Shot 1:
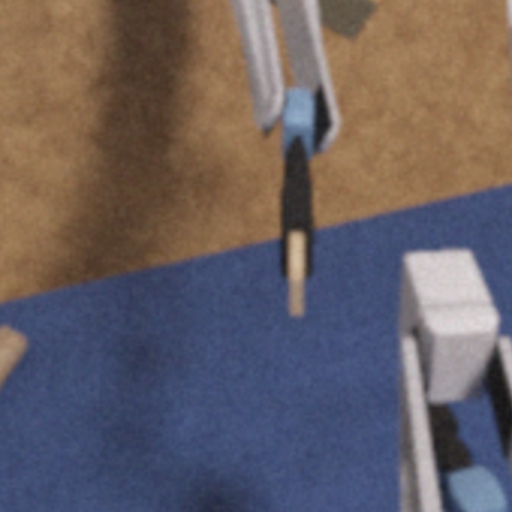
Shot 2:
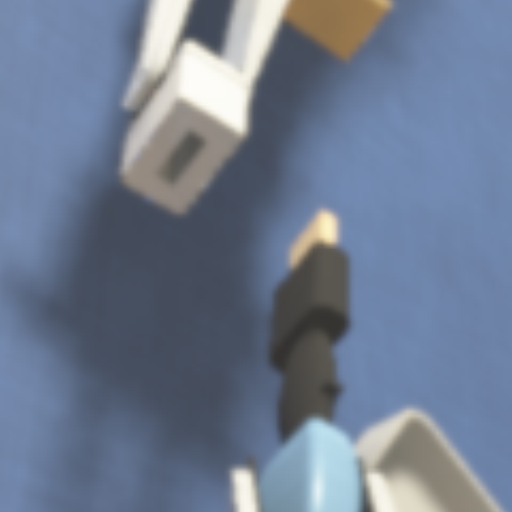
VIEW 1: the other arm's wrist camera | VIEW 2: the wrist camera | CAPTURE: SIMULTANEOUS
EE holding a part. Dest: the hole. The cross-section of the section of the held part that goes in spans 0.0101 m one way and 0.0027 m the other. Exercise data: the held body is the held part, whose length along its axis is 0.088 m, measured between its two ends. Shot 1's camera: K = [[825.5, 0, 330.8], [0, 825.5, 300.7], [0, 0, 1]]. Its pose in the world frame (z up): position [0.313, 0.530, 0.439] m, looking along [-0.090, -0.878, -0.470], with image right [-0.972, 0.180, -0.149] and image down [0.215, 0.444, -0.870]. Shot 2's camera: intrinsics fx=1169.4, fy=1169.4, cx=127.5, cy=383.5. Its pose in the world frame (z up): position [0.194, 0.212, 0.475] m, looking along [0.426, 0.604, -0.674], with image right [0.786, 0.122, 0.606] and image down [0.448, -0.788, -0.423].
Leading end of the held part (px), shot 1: (296, 297)
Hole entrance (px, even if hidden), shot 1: (432, 292)
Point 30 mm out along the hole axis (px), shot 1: (407, 218)
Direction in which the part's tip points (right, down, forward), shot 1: [0.03, 0.63, -0.77]
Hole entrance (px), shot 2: (181, 158)
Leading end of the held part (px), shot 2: (312, 232)
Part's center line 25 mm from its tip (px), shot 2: (310, 303)
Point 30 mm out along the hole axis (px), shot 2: (172, 250)
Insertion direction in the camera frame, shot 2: [0.08, -0.65, 0.75]
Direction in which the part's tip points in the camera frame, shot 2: [0.14, -0.60, 0.79]
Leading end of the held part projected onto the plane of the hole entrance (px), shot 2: (312, 231)
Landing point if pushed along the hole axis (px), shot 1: (296, 298)
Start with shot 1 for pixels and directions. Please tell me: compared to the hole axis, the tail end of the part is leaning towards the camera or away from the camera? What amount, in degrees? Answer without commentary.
0°
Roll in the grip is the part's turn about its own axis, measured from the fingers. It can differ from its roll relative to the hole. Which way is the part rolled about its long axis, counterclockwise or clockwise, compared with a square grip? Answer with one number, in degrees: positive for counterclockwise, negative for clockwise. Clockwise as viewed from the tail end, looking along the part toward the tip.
-29
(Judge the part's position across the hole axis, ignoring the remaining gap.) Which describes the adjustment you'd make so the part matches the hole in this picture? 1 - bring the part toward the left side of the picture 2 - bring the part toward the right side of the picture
2
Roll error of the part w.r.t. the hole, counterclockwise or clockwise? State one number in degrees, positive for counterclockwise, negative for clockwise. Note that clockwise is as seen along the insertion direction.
2
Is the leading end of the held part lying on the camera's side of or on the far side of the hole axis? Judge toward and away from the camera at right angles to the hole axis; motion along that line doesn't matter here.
Camera's side
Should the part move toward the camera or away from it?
away
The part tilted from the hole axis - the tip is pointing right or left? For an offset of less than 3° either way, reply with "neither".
Left
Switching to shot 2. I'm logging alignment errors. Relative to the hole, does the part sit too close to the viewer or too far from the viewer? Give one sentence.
It sits too far from the viewer.
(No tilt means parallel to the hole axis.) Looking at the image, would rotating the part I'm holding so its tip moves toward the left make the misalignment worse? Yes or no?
No
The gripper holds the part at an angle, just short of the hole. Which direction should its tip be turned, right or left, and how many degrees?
Left, 3 degrees
